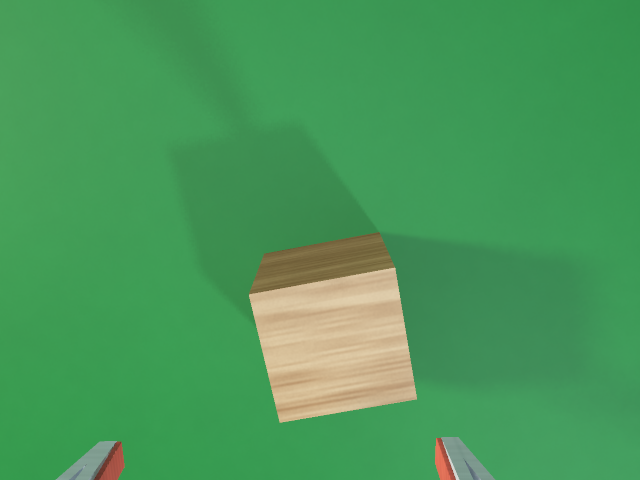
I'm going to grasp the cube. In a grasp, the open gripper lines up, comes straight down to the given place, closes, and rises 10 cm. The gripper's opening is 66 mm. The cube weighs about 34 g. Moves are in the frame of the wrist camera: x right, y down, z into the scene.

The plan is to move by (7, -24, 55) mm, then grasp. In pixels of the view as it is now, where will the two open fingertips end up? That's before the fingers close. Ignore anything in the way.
(211, 308) and (420, 305)

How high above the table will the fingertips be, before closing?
11 mm

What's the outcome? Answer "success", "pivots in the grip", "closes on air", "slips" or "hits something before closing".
success

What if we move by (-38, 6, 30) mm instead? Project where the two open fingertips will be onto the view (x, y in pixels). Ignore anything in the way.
(24, 432) and (270, 429)
